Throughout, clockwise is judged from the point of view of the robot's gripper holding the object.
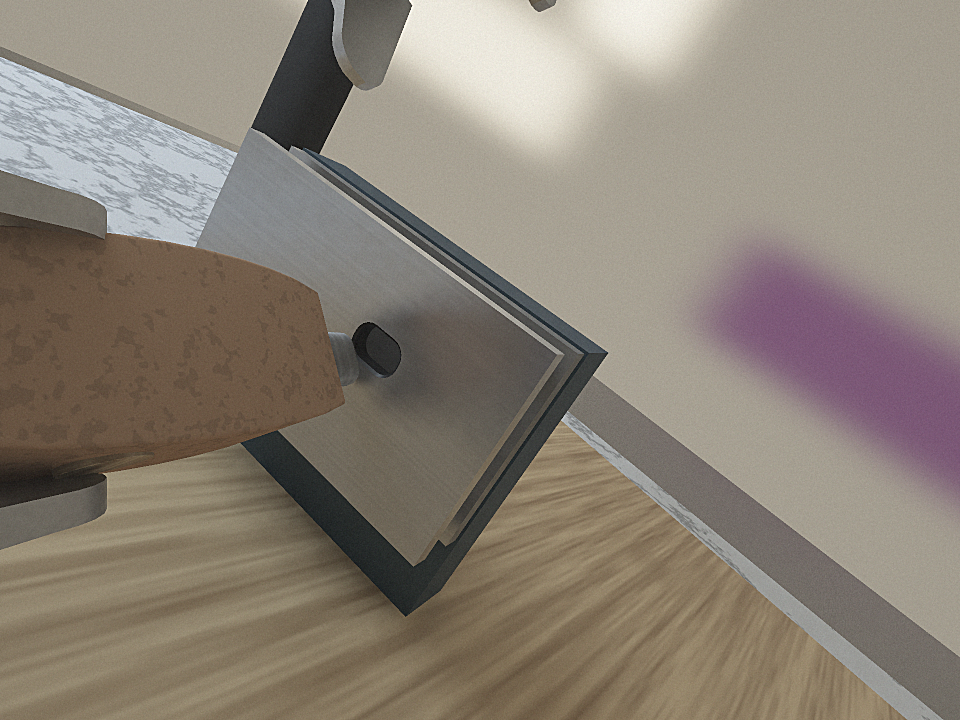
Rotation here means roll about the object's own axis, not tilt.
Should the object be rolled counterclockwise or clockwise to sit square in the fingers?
Clockwise
